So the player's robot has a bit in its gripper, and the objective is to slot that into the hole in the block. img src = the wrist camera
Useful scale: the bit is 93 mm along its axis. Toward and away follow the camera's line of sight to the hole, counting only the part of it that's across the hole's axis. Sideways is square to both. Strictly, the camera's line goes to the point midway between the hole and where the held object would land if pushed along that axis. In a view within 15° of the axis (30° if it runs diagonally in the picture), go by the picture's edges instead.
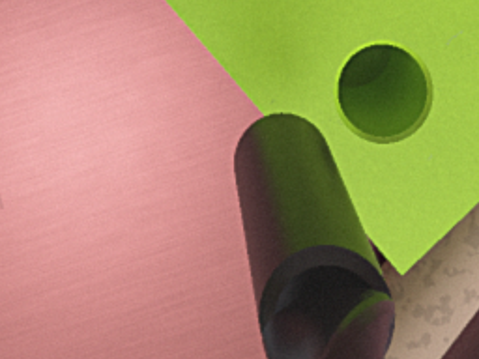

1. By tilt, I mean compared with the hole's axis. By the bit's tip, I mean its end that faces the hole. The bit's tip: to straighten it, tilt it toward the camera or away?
Toward, by 2°.

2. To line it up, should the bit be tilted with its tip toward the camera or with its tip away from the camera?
Tilt it 2° with its tip toward the camera.

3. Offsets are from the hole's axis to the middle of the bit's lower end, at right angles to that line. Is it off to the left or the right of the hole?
left
